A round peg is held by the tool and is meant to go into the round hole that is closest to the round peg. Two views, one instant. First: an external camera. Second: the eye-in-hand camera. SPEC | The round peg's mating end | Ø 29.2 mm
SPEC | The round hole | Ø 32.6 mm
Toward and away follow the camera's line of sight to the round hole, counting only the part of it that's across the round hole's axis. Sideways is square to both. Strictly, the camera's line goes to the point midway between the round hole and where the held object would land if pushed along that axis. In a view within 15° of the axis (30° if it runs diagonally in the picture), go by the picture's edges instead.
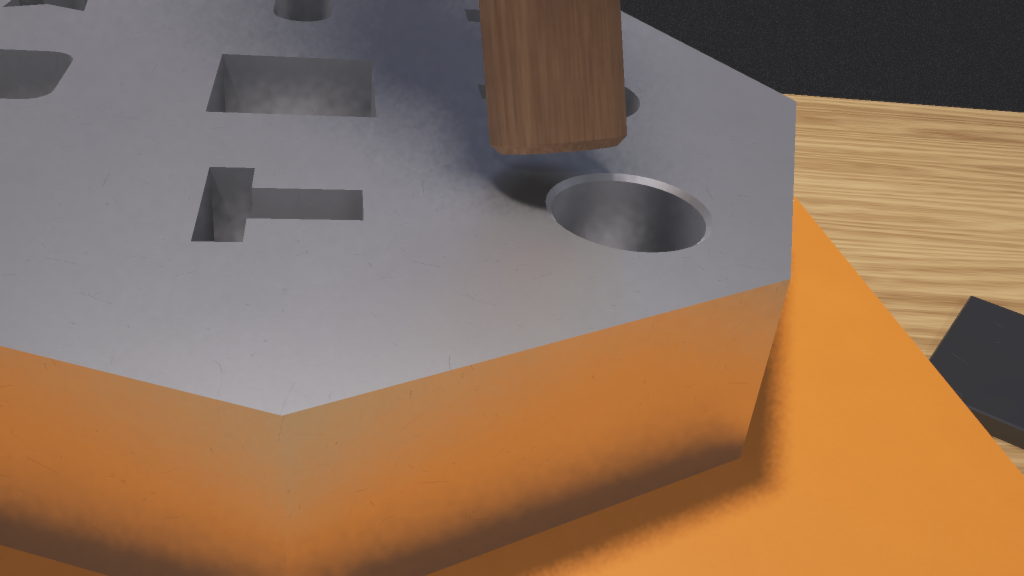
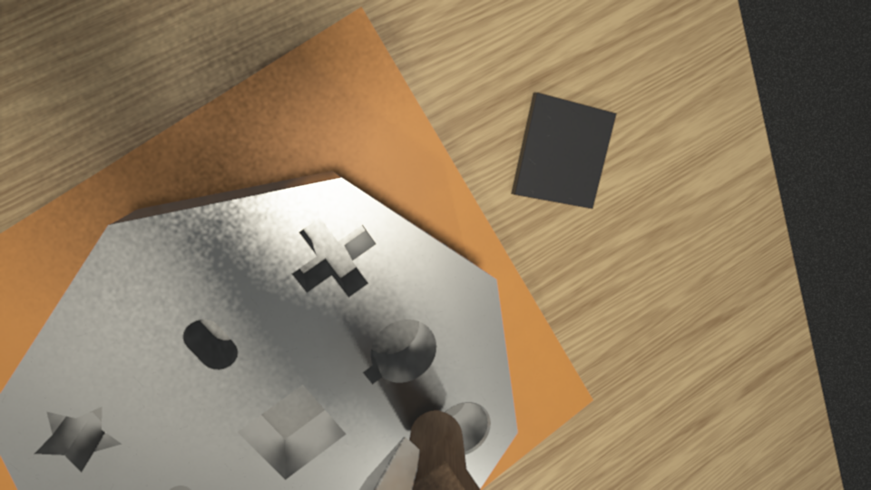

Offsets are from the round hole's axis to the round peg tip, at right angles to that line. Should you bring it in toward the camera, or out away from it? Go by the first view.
In toward the camera
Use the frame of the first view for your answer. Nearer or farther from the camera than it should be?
farther
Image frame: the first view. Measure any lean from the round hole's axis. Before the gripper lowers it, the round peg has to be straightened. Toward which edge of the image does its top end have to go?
Right
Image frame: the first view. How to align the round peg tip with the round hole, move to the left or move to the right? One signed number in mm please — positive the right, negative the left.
16.6
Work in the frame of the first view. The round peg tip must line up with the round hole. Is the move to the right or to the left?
Right
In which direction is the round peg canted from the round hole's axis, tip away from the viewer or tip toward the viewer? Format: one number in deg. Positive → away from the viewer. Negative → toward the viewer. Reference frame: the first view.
-20
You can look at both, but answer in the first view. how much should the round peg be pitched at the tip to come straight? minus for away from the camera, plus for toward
-20°
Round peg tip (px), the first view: [558, 149]
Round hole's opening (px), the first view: [629, 210]
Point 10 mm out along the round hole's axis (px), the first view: [637, 166]
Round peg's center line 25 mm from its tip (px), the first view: [551, 28]
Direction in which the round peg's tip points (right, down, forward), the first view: [0.07, 0.98, 0.19]
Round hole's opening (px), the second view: [462, 429]
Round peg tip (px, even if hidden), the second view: [436, 436]
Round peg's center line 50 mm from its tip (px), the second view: [435, 476]
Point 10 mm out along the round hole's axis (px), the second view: [469, 439]
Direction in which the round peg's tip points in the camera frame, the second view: [0.01, 0.03, 1.00]
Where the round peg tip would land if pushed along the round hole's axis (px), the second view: [432, 428]
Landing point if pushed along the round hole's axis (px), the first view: [554, 179]
